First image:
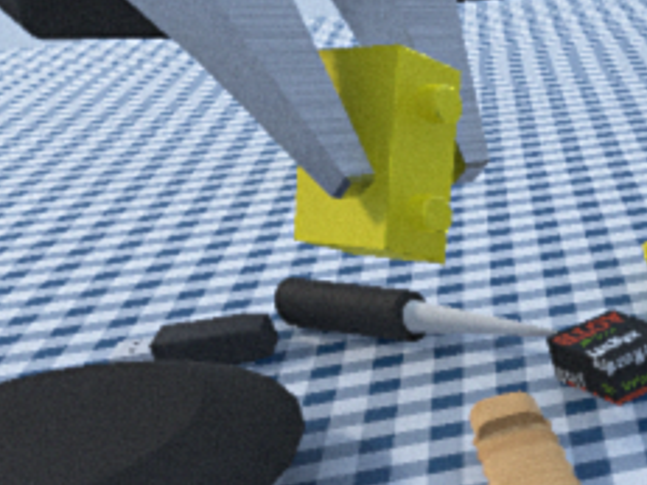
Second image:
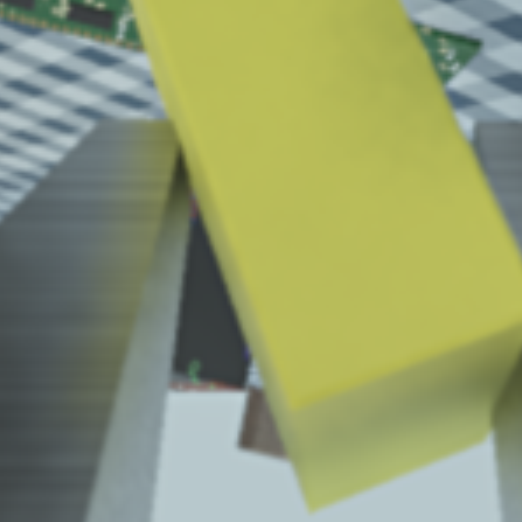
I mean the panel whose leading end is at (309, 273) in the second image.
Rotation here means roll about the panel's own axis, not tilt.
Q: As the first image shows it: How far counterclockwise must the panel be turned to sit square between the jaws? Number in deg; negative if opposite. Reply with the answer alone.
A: 21
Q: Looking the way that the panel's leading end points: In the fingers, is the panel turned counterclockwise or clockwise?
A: counterclockwise
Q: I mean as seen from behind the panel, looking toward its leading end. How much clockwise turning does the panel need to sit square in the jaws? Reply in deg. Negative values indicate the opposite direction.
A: 21
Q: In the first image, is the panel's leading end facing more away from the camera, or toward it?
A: toward
